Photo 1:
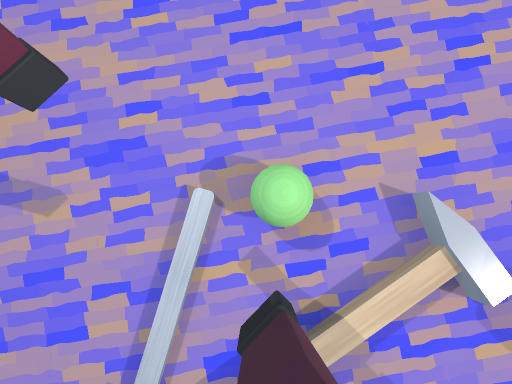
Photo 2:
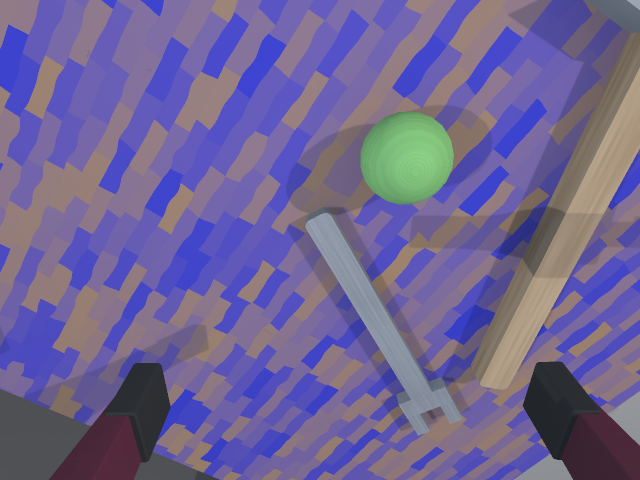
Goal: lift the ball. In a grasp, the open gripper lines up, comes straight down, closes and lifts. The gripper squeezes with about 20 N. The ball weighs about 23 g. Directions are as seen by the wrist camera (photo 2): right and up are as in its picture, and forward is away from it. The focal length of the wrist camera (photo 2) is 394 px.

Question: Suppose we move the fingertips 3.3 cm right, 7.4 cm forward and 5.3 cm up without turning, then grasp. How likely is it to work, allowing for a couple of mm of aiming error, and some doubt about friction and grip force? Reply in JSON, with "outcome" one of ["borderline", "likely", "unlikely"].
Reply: {"outcome": "unlikely"}
